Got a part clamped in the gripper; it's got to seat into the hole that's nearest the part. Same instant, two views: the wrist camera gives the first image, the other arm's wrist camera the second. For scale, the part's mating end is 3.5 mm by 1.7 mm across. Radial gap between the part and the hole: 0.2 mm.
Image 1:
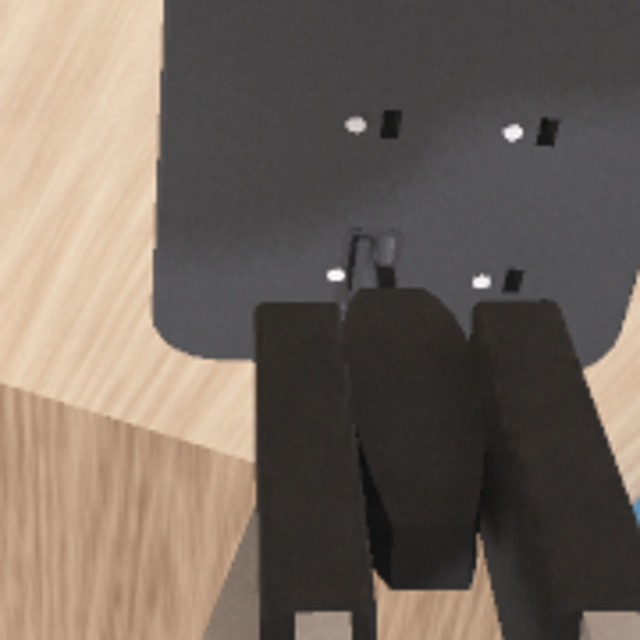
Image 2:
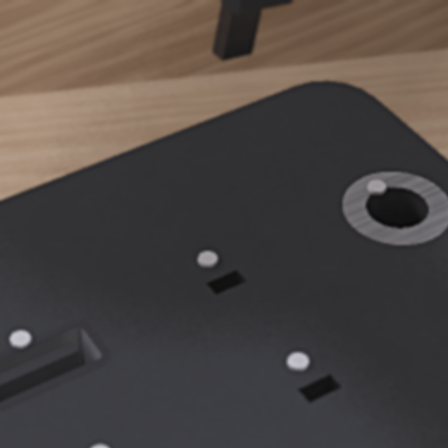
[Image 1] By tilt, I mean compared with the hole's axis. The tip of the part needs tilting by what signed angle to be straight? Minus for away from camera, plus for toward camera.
+10.8°
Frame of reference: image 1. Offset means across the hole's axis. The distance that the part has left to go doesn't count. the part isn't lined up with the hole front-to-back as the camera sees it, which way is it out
forward, toward the camera
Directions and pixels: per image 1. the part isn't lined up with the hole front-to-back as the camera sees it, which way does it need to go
back, away from the camera
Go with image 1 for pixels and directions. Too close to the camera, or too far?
Too close.
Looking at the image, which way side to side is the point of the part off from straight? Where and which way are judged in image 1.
Left
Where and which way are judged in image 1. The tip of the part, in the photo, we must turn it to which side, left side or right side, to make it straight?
right
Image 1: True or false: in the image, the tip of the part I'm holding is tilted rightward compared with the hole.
False
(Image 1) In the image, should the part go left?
No
